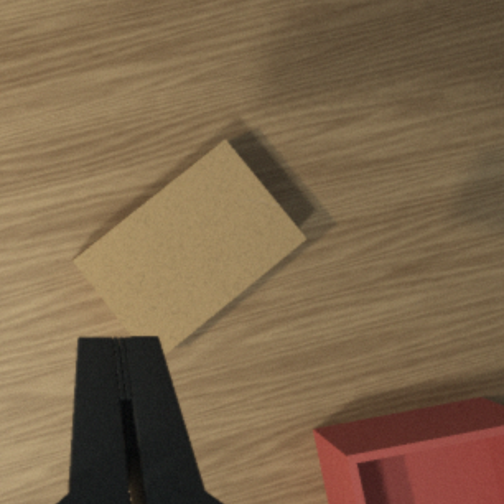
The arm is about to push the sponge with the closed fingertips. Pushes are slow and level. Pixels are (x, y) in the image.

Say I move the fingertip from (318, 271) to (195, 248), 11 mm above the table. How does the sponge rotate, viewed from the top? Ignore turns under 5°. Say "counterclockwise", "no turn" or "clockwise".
counterclockwise
